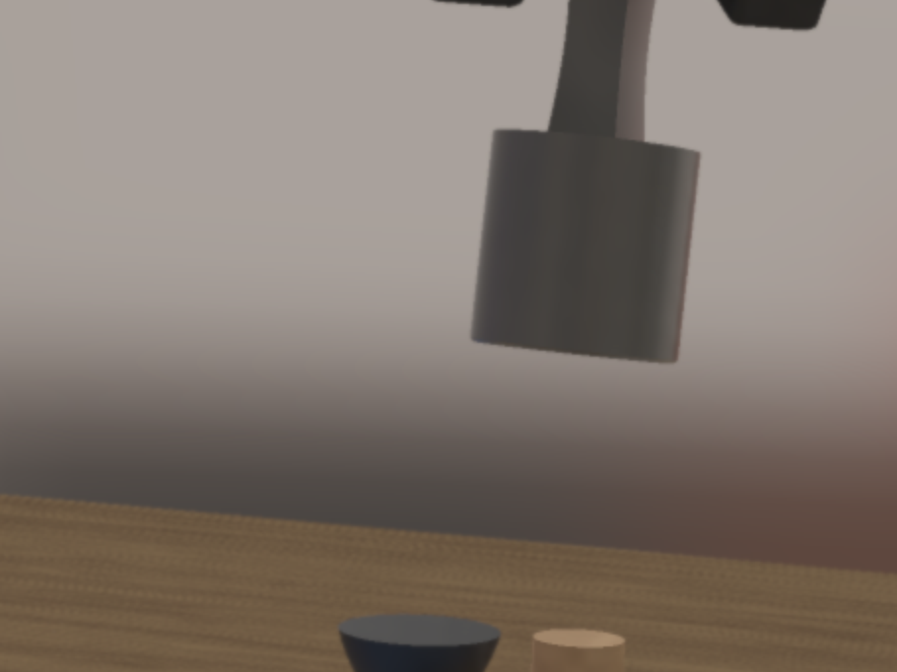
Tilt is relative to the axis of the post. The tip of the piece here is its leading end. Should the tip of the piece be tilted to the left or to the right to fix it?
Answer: The tip should be tilted to the right.
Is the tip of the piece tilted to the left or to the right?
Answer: The tip is tilted to the left.
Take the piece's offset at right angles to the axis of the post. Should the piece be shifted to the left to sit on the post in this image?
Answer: No
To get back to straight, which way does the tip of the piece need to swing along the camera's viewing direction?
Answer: Away from the camera
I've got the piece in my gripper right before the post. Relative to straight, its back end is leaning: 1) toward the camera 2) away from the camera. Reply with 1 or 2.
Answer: 2
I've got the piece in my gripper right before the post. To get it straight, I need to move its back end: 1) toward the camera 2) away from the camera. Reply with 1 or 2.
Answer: 1
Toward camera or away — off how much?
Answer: 4.0 mm away from the camera.
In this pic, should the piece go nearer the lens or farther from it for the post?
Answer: Nearer
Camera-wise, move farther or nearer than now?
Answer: Nearer
